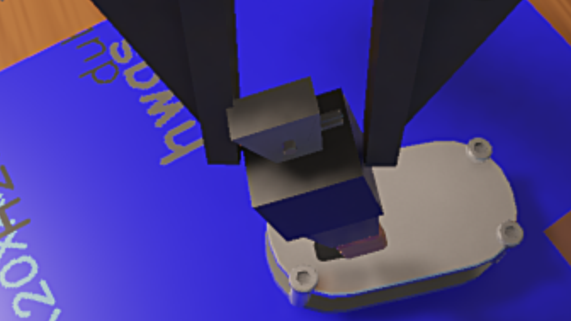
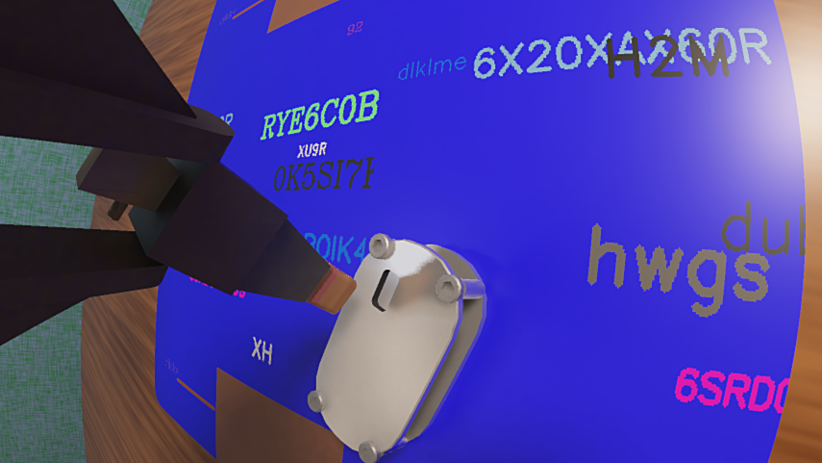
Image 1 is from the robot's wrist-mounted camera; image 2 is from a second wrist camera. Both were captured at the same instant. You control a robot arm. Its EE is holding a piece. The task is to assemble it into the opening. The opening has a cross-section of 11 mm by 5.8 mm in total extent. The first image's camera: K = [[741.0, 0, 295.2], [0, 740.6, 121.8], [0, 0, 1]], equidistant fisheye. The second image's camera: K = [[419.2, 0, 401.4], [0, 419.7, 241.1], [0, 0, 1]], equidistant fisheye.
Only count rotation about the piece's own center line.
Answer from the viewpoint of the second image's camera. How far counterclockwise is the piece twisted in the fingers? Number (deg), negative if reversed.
12

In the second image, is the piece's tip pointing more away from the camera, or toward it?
away

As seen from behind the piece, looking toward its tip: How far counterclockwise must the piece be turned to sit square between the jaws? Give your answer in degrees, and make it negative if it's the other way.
-12
